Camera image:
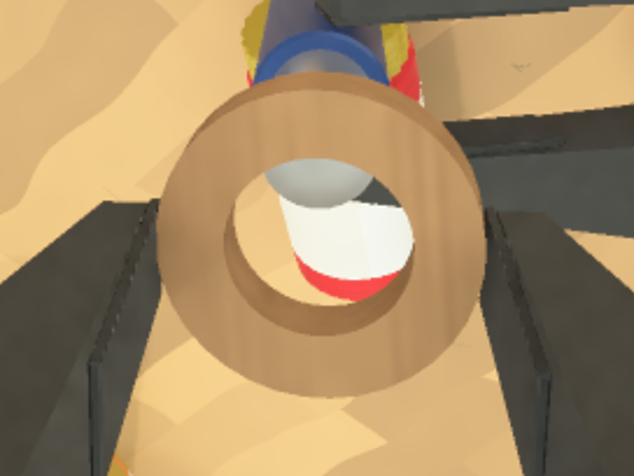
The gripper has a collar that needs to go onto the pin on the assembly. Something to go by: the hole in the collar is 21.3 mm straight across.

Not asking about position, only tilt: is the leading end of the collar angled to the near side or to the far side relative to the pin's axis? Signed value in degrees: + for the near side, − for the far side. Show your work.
If it were straight, the collar would be seen about 24° from end-on
It's seen about 24° from end-on
Its rear end leans 24 - 24 = 0°
So: 0
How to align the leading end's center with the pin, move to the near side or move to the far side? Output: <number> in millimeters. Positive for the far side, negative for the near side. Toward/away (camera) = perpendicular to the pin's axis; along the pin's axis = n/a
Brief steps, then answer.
Leading end at (324, 222), pin at (318, 153)
Gap along the axis ≈ 11.9 mm
Pushed straight on, it lands at (324, 182)
Its miss has a component of 28.8 px to the far side
Scale that way ≈ 7.43 px/mm
Offset = 28.8 / 7.43 = 3.9 mm
So: -3.9
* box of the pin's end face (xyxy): [259, 97, 378, 208]
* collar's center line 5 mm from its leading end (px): (320, 240)
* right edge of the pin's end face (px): (378, 155)
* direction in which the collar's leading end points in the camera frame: [0.11, -0.22, 0.97]
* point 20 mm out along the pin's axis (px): (316, 219)
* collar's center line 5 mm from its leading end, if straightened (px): (323, 240)
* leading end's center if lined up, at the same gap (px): (317, 190)
